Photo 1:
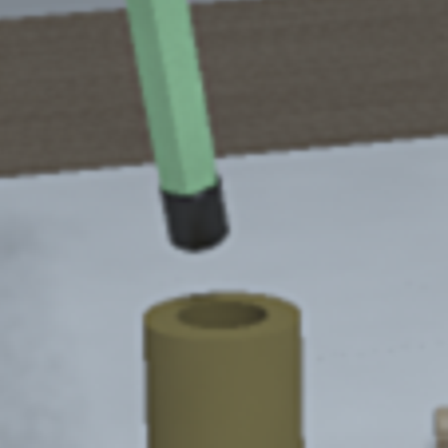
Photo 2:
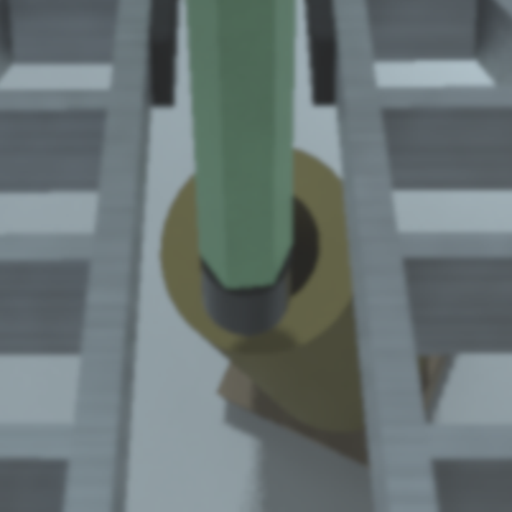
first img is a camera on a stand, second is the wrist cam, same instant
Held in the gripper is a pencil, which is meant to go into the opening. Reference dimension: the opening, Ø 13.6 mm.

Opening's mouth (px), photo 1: (222,315)
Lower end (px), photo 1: (200,239)
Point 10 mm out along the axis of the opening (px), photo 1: (220,250)
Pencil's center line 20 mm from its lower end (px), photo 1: (179,125)
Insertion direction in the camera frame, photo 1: [0.02, 0.97, 0.26]
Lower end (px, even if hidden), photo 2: (246,297)
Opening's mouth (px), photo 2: (260,245)
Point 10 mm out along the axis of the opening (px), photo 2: (240,221)
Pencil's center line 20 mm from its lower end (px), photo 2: (244,203)
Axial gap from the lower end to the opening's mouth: 10 mm
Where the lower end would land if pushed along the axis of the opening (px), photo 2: (265,317)
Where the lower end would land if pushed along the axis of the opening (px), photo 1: (201,300)
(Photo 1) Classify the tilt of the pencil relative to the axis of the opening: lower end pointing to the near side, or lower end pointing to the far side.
Far side
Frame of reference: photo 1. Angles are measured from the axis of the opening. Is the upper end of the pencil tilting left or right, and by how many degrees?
Left, 7 degrees
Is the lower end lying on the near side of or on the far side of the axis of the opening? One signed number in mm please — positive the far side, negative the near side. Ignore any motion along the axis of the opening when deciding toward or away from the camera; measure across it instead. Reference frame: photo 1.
7
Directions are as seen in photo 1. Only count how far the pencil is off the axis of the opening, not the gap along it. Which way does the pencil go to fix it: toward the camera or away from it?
Toward the camera, 7 mm.
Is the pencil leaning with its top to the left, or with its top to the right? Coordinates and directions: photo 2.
Top to the right
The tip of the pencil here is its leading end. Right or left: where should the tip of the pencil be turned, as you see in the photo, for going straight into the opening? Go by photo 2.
right
